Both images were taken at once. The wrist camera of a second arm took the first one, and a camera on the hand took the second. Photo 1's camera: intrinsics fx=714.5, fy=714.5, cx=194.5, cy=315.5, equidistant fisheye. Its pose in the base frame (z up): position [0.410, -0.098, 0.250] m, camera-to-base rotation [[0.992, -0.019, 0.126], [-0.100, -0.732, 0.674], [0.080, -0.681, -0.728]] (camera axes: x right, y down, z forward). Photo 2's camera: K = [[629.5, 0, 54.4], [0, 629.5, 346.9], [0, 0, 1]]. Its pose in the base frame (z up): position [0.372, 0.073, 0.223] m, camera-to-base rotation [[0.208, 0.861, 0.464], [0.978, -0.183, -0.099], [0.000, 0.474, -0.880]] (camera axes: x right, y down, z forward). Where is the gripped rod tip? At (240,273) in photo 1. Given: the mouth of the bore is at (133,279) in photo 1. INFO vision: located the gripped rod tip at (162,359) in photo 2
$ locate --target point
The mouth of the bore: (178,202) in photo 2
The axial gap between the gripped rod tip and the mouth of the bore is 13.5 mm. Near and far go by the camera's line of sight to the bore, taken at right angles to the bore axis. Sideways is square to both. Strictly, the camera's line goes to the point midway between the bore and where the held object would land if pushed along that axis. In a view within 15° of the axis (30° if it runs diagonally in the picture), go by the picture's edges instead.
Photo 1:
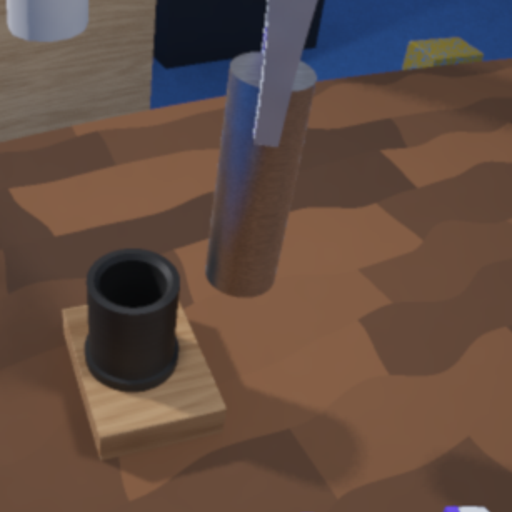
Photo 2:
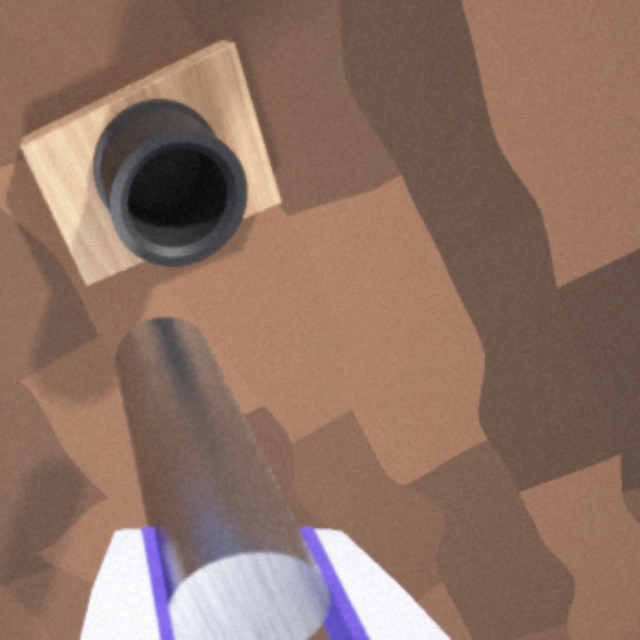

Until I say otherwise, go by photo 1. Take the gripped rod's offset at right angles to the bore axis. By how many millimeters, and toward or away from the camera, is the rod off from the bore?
5.1 mm toward the camera.
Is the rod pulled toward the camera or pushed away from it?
pulled
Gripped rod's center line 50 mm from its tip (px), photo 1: (259,156)
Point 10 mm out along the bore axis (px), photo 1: (133,260)
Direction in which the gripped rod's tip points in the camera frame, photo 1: [-0.08, 0.69, 0.72]
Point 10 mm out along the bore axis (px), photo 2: (185,213)
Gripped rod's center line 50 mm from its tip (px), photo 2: (204,483)
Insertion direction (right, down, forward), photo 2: [0.00, -0.47, 0.88]
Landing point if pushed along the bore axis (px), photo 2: (155,336)
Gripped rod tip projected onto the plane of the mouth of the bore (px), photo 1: (235,299)
